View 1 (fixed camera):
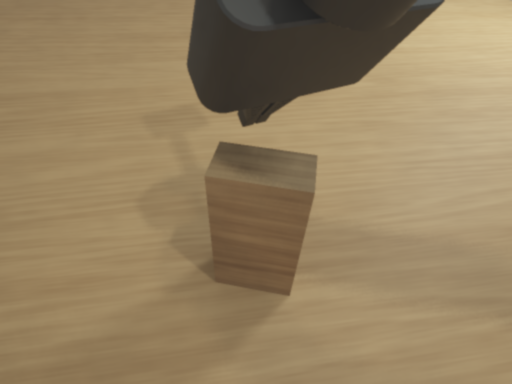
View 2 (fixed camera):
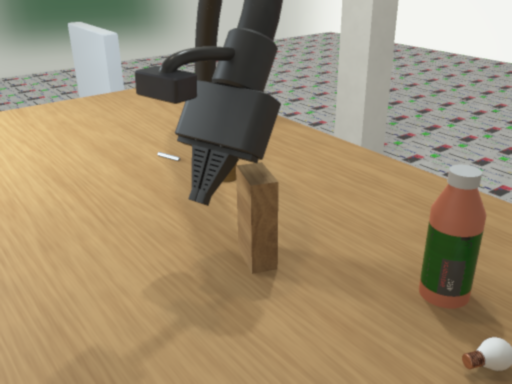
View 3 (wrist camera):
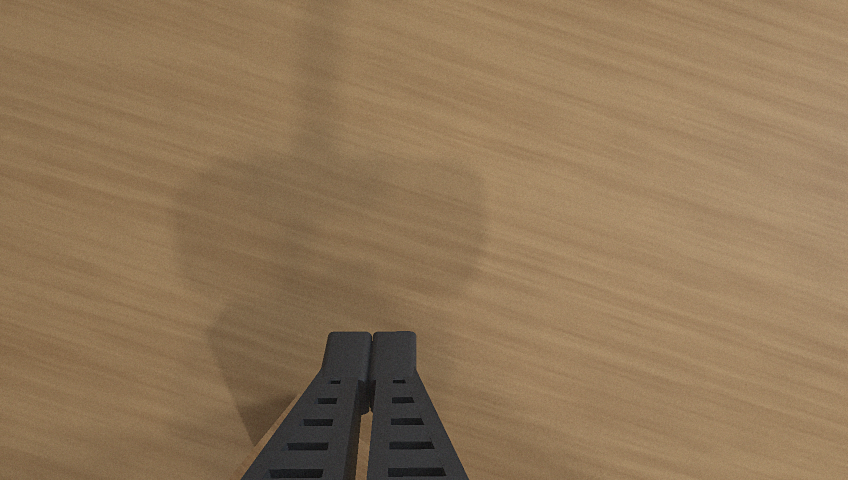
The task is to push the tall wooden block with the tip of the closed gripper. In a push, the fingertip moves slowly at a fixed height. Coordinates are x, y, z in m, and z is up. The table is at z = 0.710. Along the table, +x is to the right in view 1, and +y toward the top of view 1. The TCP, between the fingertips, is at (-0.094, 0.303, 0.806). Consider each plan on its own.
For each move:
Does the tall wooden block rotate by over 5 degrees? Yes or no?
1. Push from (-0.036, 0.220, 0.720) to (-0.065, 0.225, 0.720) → No
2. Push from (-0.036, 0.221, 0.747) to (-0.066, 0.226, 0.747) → No
